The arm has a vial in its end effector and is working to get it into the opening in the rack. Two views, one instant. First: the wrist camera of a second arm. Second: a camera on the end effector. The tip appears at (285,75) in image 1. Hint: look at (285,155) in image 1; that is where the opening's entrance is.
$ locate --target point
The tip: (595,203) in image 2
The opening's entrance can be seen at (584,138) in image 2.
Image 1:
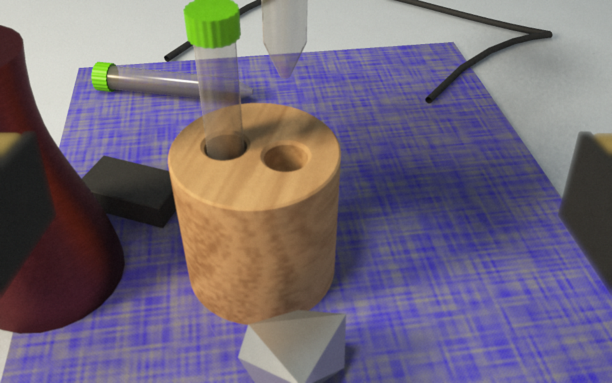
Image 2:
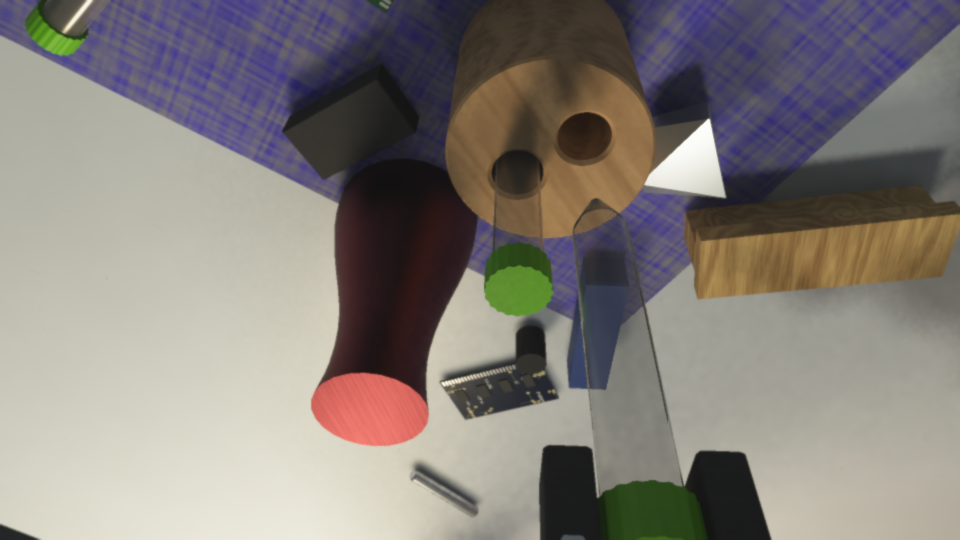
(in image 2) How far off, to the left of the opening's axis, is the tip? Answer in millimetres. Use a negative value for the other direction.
-0.3

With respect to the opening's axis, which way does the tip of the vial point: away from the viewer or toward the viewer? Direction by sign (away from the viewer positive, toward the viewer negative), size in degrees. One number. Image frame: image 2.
1

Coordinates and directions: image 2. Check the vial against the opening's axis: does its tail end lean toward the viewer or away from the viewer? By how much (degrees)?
1° toward
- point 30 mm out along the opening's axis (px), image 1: (284,89)
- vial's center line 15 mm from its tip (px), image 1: (284,35)
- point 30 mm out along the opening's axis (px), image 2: (593,192)
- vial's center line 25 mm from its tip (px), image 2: (604,260)
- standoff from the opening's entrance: 35.6 mm
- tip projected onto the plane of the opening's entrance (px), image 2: (585,138)
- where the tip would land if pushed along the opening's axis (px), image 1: (286,155)
